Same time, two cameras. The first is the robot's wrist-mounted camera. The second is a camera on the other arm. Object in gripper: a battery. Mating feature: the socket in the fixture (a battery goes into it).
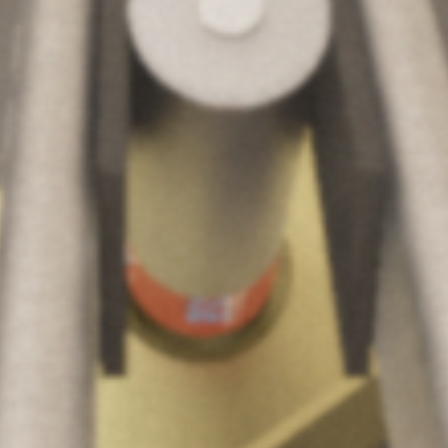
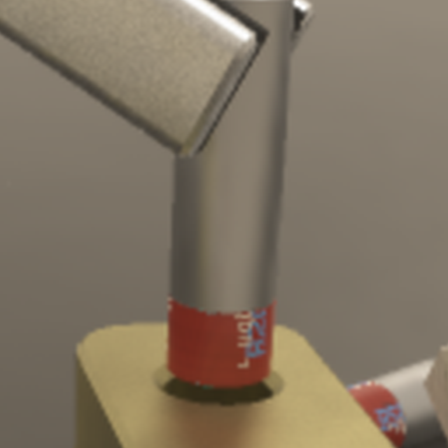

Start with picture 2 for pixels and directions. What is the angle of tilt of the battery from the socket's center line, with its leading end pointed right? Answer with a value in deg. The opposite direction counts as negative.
0
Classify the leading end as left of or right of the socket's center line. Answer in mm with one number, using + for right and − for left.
-0.1
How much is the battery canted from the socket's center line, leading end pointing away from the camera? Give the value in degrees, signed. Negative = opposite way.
0
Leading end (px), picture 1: [200, 257]
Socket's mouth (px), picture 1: [198, 264]
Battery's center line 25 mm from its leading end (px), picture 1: [209, 179]
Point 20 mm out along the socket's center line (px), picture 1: [204, 203]
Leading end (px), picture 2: [218, 369]
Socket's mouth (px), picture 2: [218, 380]
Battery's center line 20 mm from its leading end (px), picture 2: [224, 258]
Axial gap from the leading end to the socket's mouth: 2.1 mm
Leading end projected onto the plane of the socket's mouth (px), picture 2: [218, 380]
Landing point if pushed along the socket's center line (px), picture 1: [200, 263]
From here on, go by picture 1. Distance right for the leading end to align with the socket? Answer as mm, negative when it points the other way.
-0.2
